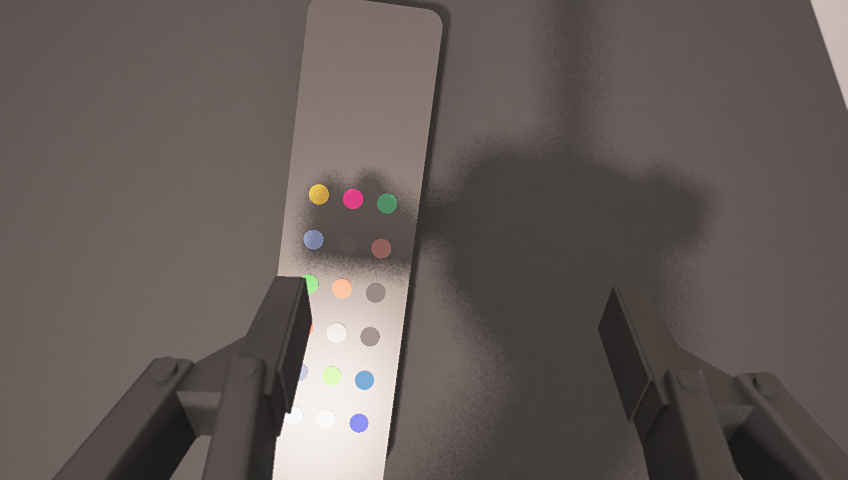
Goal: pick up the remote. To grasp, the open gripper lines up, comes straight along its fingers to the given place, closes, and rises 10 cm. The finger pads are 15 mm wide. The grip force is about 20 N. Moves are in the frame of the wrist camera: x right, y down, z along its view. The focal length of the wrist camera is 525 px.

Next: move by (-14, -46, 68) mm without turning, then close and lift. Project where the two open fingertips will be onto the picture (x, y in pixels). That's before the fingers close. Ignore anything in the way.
(310, 154) and (503, 160)

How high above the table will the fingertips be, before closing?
6 mm

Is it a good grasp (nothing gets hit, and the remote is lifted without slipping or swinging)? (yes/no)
no

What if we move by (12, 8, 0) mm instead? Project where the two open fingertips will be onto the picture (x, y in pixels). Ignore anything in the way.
(360, 331) and (655, 339)

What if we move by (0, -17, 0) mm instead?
(309, 230) and (604, 238)

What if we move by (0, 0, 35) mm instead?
(334, 287) and (565, 293)

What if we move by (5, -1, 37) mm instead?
(350, 282) and (579, 288)
